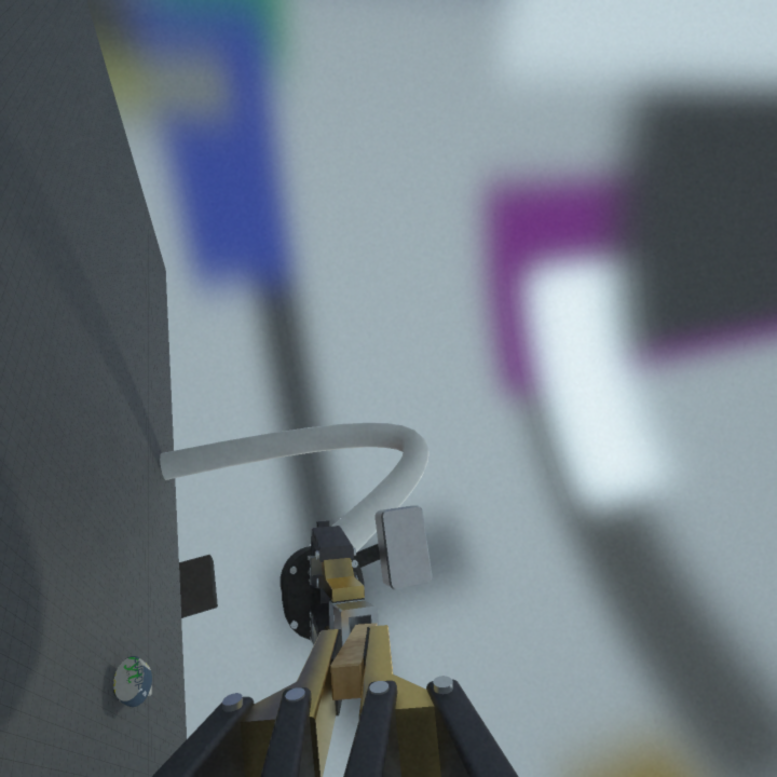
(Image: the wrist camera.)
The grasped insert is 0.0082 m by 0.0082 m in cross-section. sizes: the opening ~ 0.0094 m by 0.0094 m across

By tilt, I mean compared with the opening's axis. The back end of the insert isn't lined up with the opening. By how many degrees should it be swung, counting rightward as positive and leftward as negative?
+17°

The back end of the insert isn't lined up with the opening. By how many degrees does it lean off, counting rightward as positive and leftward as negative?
-17°

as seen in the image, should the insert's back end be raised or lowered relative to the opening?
it should be raised.

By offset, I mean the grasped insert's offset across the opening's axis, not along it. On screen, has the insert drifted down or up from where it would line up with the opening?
Up

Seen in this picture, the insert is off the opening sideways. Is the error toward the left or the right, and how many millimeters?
Toward the left, 3.0 mm

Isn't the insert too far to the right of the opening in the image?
No

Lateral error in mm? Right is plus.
-3.0 mm
